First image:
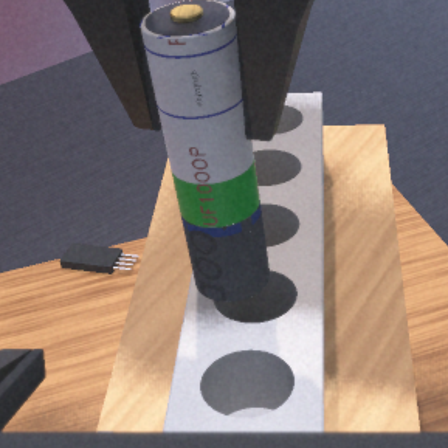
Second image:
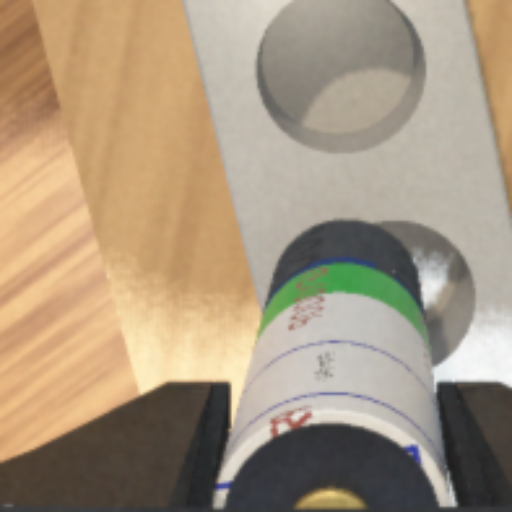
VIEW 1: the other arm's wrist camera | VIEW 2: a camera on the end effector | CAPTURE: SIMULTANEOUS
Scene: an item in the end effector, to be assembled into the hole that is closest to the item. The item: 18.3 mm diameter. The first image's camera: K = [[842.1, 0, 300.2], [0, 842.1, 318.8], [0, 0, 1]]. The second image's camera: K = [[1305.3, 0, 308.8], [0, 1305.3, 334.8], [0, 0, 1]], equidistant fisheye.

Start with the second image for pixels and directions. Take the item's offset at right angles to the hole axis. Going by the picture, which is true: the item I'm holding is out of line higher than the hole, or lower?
higher

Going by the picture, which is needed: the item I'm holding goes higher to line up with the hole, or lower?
lower

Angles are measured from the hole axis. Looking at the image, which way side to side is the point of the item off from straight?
Right

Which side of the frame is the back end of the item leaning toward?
Left

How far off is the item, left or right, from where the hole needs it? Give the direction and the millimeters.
6 mm left

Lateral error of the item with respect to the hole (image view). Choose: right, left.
Left

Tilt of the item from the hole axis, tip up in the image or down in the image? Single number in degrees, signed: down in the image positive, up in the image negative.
-1
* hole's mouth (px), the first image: [255, 295]
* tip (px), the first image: [232, 278]
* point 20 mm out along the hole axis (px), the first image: [249, 227]
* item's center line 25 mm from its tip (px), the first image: [217, 192]
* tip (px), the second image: [346, 291]
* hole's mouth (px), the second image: [394, 300]
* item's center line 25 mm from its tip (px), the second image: [342, 356]
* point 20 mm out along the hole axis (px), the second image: [405, 347]
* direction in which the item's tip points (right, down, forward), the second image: [0.04, -0.30, 0.95]
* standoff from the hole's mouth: 3 mm
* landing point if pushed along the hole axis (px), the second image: [345, 285]
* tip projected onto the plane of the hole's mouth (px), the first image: [233, 287]
